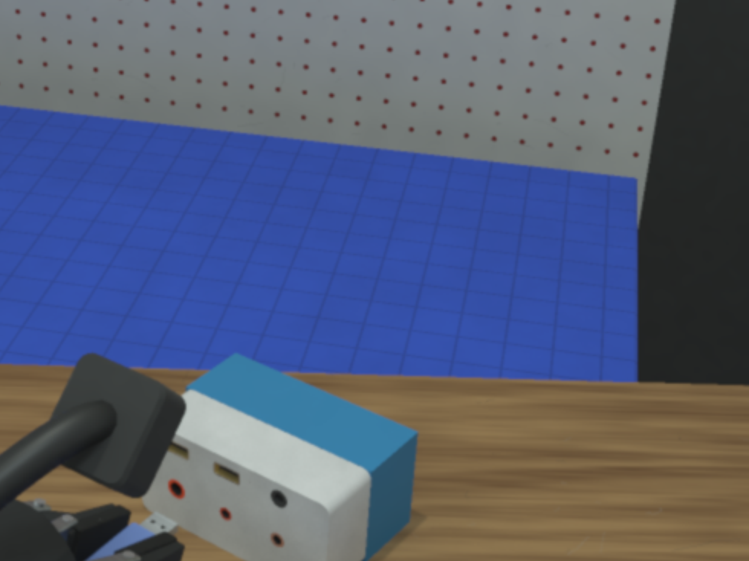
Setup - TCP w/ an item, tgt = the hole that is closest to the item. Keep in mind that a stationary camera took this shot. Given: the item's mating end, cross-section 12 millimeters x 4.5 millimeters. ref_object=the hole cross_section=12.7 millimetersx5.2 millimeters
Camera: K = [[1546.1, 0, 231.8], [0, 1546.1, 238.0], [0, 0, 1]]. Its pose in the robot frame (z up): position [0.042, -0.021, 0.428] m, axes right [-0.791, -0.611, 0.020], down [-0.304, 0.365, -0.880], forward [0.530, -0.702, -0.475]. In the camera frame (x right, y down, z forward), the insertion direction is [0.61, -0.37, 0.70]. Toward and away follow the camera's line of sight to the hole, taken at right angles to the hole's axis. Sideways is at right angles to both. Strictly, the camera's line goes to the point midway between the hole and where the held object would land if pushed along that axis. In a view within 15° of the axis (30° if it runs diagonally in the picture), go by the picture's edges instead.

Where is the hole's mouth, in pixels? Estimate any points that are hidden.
(226, 473)
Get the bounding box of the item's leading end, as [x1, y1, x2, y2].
[155, 510, 178, 531]
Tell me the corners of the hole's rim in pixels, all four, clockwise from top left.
(215, 462), (238, 474), (238, 483), (214, 472)
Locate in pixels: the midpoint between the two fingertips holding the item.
(143, 540)
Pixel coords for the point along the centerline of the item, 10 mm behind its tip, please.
(151, 534)
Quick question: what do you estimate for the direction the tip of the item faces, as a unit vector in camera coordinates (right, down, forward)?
[0.61, -0.41, 0.67]
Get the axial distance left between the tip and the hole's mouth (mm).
41.6 mm
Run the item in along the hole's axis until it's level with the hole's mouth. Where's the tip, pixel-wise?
(229, 473)
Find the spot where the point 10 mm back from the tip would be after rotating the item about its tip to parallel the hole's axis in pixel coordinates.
(151, 533)
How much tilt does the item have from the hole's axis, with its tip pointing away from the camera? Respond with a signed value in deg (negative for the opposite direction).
-3
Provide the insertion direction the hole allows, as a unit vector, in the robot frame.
[0.00, -1.00, 0.00]
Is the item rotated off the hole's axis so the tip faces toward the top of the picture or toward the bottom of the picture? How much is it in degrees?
up, 2°
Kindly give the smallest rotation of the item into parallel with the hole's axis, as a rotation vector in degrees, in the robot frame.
[3, 0, 0]
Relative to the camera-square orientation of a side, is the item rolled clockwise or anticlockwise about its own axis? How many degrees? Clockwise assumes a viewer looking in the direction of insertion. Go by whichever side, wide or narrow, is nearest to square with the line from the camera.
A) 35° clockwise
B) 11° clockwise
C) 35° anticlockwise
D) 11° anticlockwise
C
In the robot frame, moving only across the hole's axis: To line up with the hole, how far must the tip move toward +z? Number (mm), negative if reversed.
-0.7
